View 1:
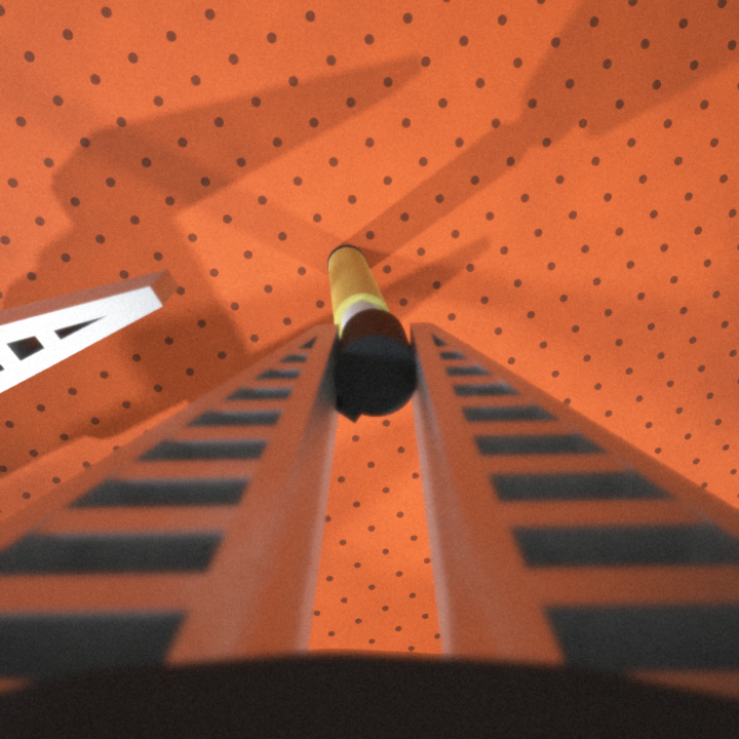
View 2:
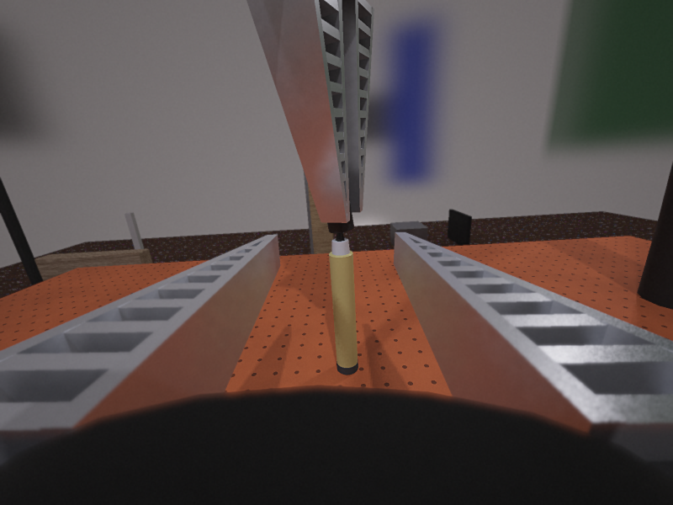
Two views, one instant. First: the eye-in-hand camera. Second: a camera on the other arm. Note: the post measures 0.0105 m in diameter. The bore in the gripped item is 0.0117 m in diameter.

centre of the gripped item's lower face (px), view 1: (373, 340)
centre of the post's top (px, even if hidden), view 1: (367, 337)
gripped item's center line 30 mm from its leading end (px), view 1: (376, 375)
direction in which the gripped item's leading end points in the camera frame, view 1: [-0.02, -0.24, 0.97]
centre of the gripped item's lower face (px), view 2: (341, 229)
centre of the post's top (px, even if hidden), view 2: (339, 231)
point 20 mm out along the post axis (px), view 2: (337, 196)
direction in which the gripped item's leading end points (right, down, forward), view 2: [0.18, 0.93, 0.32]
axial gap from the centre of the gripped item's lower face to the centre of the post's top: 1.0 mm
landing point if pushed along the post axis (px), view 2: (341, 231)
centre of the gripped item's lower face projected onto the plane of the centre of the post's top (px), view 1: (373, 339)
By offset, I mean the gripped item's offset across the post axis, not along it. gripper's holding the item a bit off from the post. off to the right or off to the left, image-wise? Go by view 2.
to the right
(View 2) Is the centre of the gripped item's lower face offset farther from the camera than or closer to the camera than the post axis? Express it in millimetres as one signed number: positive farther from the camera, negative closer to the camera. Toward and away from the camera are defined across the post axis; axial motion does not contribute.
0.9
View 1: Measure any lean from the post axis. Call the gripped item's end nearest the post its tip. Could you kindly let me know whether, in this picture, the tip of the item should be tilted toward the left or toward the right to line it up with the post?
The tip should be tilted toward the left.
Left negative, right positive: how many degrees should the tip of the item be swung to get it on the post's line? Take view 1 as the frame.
-3°
